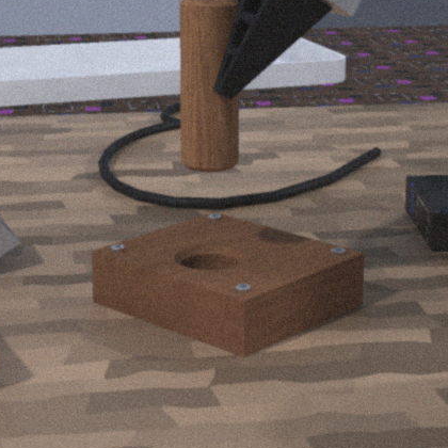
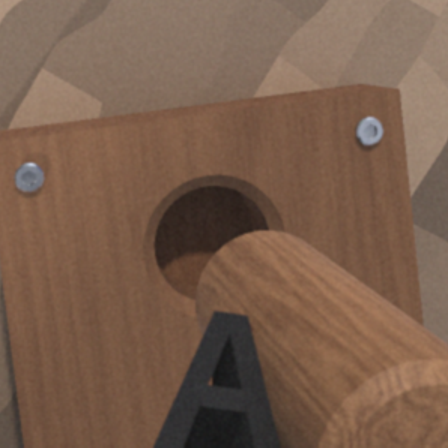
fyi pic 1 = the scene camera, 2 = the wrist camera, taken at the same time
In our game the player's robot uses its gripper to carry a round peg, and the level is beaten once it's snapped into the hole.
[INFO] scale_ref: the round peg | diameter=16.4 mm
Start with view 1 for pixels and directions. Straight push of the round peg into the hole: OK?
Yes. It's lined up and straight, so push it straight in.
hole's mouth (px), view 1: [210, 257]
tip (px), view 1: [209, 165]
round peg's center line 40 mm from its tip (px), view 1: [209, 24]
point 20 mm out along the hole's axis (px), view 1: [209, 191]
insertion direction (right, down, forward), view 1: [0.00, 0.95, 0.30]
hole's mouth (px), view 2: [215, 247]
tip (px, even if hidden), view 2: [262, 297]
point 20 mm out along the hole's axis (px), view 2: [247, 281]
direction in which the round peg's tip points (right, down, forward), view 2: [-0.14, -0.05, 0.99]
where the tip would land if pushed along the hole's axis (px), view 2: [215, 247]
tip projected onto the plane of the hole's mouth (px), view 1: [210, 257]
